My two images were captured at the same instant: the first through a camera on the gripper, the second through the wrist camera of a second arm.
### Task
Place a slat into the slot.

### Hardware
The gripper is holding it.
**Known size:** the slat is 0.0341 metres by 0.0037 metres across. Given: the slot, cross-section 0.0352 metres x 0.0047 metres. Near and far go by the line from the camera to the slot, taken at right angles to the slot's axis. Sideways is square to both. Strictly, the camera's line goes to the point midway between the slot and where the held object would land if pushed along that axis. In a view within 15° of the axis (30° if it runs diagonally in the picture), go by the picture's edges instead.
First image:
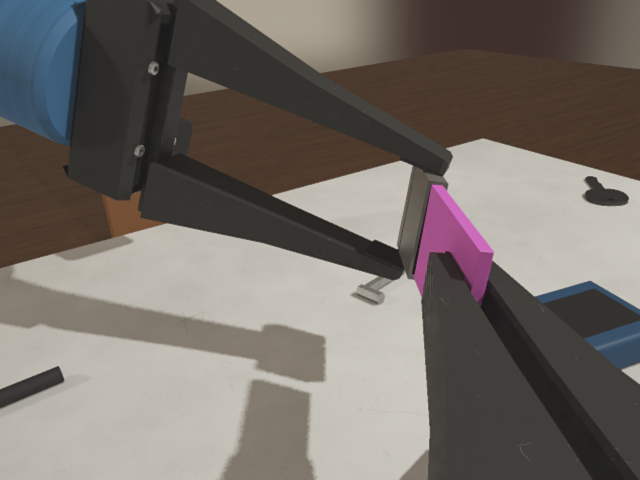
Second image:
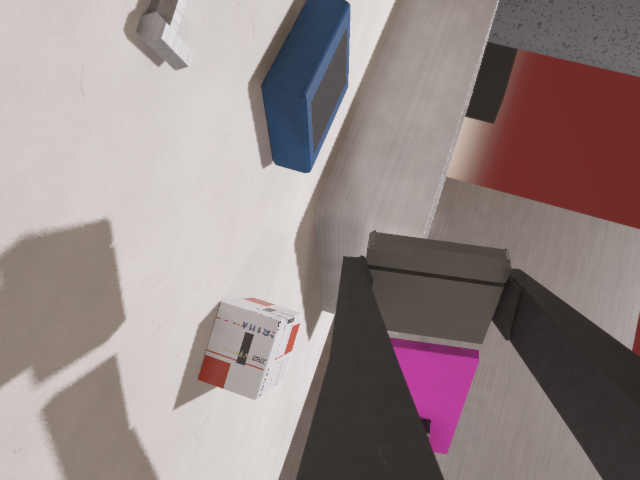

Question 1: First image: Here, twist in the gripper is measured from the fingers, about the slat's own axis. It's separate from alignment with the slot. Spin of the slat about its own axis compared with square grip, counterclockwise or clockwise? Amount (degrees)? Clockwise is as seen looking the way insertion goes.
1 degree clockwise
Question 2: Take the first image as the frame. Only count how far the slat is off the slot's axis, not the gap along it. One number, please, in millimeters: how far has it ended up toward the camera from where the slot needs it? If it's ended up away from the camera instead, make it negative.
+2.9 mm
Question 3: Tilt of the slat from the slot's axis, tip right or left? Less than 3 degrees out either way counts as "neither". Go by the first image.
neither
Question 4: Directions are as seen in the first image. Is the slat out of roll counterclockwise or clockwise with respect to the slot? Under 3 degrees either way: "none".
none
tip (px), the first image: (427, 233)
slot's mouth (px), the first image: (427, 232)
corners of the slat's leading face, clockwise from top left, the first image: (431, 184), (442, 185), (424, 279), (413, 278)
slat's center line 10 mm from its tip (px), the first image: (433, 244)
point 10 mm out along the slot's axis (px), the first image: (432, 244)
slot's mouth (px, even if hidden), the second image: (419, 326)
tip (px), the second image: (423, 346)
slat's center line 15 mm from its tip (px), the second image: (416, 375)
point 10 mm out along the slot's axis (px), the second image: (413, 347)
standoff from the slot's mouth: 6.9 mm
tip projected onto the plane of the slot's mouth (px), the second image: (427, 331)
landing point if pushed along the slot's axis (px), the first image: (424, 225)
